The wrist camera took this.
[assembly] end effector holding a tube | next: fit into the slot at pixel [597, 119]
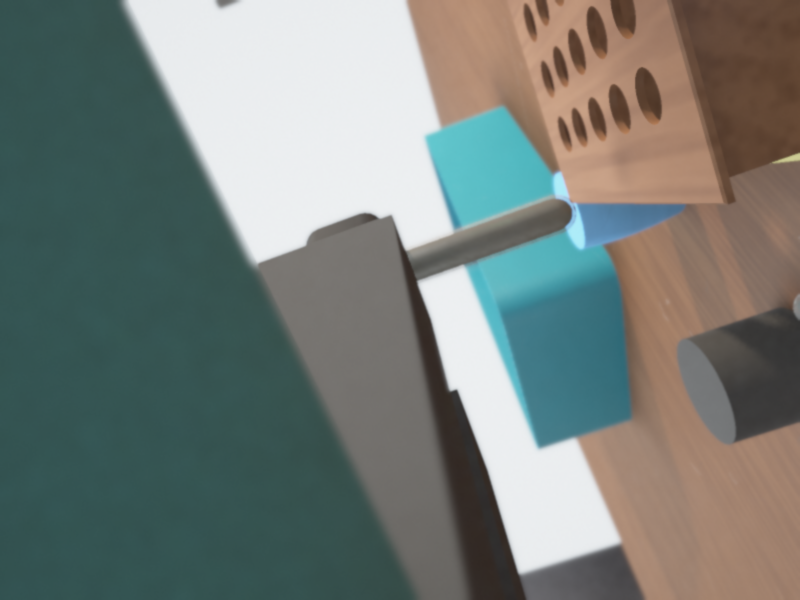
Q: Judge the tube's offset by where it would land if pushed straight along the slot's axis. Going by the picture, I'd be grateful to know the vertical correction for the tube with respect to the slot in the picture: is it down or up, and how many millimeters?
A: Up, 16.7 mm

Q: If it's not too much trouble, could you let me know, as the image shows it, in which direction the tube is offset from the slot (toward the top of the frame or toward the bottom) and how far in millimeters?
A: Toward the bottom of the frame, 16.7 mm

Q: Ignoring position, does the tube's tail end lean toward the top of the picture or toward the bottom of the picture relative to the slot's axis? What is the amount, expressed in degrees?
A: 0°

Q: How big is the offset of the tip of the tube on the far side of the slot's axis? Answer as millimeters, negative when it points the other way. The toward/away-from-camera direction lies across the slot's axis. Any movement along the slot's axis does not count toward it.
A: 1.7

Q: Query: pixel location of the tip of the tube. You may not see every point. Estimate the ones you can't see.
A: [574, 207]

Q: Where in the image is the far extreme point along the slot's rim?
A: [591, 123]

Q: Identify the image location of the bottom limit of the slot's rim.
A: [604, 141]

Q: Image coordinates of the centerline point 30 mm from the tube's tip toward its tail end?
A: [449, 252]

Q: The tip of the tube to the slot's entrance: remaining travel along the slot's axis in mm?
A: 10.0 mm

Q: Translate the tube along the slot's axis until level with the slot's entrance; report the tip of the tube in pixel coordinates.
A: [617, 192]

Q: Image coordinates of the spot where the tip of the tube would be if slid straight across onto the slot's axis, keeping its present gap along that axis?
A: [553, 135]
